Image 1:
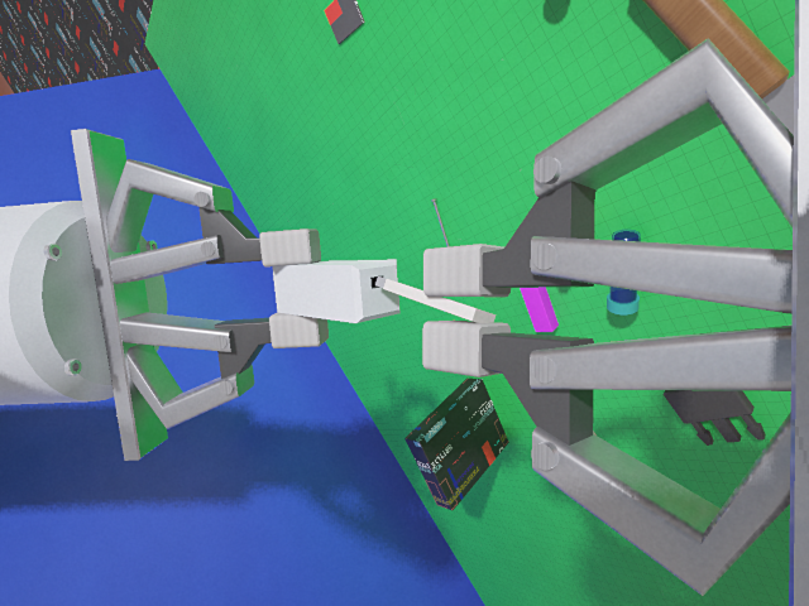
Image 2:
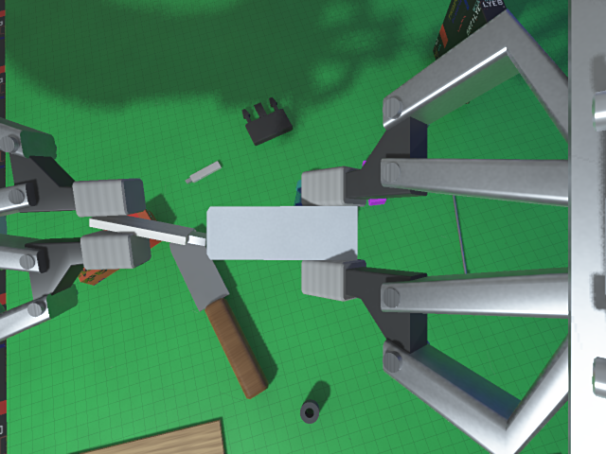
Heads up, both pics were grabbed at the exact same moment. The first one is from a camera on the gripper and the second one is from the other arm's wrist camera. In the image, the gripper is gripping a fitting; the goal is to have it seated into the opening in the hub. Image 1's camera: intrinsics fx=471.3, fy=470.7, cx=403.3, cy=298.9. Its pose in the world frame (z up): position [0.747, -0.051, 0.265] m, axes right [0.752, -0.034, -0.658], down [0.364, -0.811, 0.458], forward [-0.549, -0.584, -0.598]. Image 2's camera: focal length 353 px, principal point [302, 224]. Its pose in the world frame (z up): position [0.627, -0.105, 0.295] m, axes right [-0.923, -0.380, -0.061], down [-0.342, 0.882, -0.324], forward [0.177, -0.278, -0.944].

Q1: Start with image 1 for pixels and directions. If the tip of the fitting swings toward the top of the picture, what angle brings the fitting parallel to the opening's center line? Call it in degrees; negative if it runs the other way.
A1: -11.2

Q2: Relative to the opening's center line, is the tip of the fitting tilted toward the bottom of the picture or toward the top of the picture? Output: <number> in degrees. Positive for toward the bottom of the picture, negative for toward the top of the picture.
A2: -11.2

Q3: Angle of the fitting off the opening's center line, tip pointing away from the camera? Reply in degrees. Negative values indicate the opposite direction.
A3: 1.1

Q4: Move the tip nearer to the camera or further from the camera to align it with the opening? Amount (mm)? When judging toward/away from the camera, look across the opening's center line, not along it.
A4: 0.0 mm

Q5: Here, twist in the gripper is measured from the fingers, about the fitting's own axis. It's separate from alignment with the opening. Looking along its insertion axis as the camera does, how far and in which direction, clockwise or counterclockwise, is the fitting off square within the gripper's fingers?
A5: It's 12.0° clockwise off square in the fingers.

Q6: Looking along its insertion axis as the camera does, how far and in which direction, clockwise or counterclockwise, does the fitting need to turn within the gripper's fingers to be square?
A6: It needs to turn 12.0° counterclockwise in the fingers.

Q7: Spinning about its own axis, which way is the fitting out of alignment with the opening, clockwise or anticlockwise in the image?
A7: It's out clockwise.

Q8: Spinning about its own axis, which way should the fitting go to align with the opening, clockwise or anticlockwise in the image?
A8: It should go anticlockwise.

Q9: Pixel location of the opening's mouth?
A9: [377, 282]

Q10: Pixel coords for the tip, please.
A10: [381, 282]

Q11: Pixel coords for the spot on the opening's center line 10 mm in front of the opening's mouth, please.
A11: [402, 282]

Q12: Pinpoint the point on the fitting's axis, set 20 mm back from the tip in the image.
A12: [434, 300]

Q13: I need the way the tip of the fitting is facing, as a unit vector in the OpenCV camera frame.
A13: [-0.65, -0.24, 0.72]

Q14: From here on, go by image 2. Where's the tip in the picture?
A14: [207, 239]

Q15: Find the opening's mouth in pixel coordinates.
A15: [213, 240]

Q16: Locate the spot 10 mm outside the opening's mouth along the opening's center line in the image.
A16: [181, 240]

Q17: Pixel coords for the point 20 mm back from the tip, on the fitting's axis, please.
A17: [144, 227]

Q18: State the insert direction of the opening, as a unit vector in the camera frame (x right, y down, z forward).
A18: [1.00, 0.00, -0.06]

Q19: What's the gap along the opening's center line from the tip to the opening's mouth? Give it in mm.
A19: 1.8 mm

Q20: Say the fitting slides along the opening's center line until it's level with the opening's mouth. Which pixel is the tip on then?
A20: [213, 240]

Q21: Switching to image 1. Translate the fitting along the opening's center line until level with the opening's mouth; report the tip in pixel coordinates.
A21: [377, 282]

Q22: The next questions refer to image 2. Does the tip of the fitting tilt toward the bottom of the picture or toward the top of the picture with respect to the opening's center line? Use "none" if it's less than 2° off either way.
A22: Down

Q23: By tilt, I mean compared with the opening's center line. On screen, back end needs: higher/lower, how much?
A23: Lower, 10.8°

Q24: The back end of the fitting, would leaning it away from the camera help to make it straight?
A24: Yes

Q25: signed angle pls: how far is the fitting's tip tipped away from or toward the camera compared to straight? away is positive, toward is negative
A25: +3.2°
